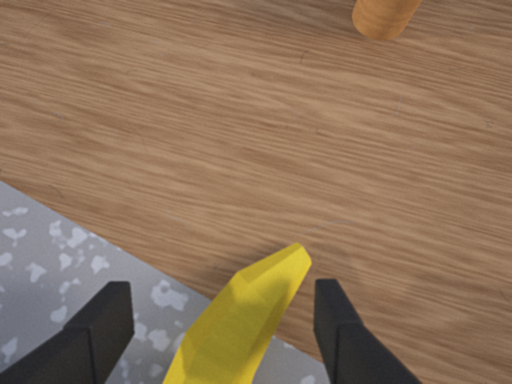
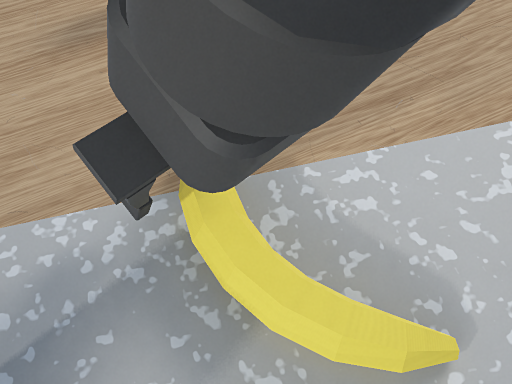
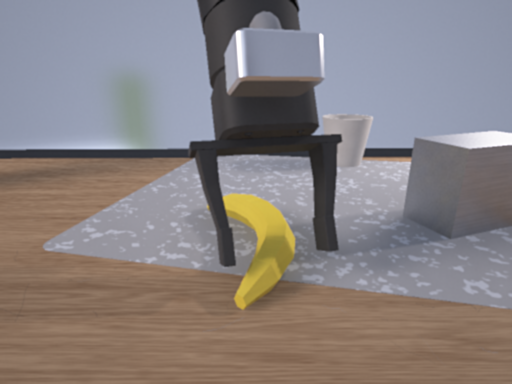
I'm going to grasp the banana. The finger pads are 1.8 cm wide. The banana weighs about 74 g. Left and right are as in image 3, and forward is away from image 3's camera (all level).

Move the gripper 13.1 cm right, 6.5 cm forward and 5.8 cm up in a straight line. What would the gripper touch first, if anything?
The steel block
